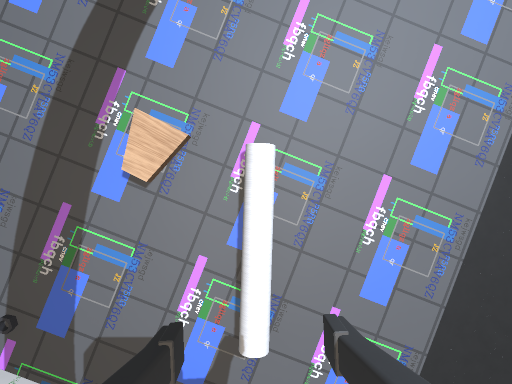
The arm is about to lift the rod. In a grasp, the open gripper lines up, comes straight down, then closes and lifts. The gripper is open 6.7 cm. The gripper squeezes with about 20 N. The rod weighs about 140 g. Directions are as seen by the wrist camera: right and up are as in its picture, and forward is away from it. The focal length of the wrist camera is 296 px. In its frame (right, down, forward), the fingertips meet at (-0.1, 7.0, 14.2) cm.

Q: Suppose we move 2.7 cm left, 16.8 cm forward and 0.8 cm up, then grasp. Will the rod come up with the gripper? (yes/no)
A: no

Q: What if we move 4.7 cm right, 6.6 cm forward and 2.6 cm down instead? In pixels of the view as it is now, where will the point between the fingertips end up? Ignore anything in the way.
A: (321, 327)
